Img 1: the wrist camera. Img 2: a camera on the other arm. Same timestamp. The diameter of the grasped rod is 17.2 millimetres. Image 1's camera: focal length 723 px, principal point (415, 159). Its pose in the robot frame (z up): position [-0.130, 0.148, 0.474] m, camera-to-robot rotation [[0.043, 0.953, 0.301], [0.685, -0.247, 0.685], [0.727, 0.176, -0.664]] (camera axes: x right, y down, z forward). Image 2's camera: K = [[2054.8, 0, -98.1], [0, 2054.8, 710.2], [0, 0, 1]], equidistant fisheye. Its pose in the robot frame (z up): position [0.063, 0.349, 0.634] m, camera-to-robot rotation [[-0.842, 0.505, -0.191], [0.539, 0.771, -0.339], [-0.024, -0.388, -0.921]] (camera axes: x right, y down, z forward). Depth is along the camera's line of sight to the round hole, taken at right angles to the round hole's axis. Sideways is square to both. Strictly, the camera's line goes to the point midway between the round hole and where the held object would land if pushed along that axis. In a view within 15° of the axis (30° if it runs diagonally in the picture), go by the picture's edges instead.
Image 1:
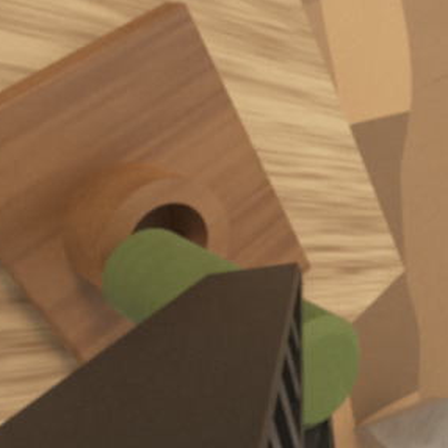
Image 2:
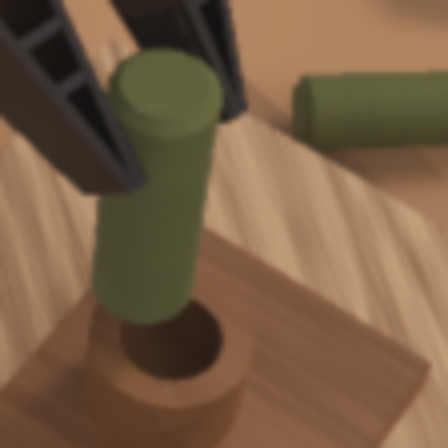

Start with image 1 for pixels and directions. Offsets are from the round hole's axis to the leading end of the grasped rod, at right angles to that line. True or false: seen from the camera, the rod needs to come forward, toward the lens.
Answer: False
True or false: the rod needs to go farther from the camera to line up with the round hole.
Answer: True
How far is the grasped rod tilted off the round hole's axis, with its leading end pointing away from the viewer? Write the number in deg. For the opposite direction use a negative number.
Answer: -1
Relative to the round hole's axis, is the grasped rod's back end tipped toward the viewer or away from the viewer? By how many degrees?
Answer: Away, 1°
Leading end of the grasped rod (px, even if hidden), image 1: (142, 269)
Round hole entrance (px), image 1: (169, 245)
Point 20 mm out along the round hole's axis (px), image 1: (223, 273)
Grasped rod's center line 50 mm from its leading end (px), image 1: (308, 369)
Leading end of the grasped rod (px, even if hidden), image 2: (141, 287)
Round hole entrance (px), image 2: (171, 336)
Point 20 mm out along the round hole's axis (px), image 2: (182, 268)
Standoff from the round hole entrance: 5.0 mm
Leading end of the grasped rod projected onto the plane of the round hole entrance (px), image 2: (139, 304)
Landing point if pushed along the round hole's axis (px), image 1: (130, 262)
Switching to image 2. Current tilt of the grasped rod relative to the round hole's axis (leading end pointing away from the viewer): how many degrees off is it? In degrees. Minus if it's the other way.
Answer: 0
